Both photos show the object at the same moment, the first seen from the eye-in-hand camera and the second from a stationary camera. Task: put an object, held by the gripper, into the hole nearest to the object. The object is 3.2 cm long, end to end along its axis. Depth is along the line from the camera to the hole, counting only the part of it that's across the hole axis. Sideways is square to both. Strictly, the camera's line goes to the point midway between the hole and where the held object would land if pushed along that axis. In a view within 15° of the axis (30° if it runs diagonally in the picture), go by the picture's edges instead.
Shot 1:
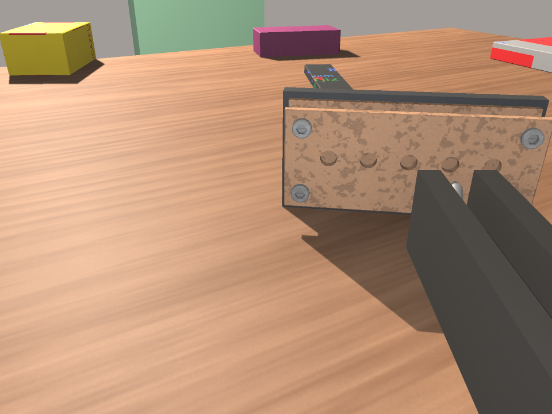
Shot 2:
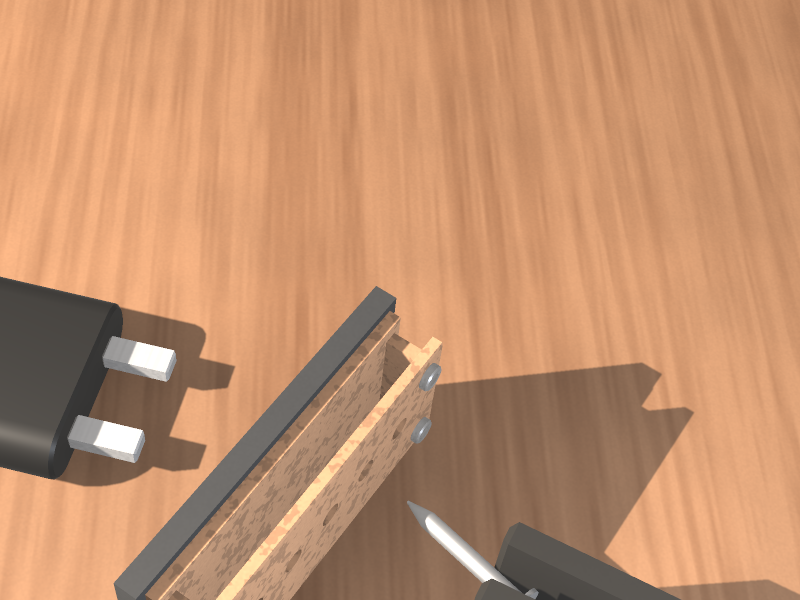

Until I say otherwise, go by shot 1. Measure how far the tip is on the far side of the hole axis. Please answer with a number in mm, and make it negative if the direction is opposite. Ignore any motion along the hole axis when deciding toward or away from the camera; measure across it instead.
1
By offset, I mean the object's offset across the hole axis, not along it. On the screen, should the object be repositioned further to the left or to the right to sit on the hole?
It should be repositioned further to the right.
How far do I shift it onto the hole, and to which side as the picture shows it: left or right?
1 mm to the right
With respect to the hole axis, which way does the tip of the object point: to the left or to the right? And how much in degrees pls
9 degrees right
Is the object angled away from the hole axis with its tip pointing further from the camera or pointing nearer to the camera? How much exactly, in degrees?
6 degrees further
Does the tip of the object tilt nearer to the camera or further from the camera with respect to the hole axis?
Further
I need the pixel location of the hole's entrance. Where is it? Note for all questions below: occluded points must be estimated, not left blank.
(450, 164)
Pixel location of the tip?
(455, 181)
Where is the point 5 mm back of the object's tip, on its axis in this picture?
(455, 188)
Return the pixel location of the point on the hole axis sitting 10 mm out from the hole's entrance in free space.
(456, 177)
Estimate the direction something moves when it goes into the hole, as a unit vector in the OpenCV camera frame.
[0.14, -0.46, 0.88]
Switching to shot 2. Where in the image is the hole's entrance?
(365, 470)
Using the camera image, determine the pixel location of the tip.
(407, 501)
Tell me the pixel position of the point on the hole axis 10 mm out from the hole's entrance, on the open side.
(405, 496)
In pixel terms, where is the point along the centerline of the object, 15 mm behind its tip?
(460, 550)
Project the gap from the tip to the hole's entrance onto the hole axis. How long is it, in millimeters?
11 mm
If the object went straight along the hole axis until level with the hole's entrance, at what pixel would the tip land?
(364, 473)
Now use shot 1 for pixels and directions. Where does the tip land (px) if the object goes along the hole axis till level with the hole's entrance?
(448, 167)
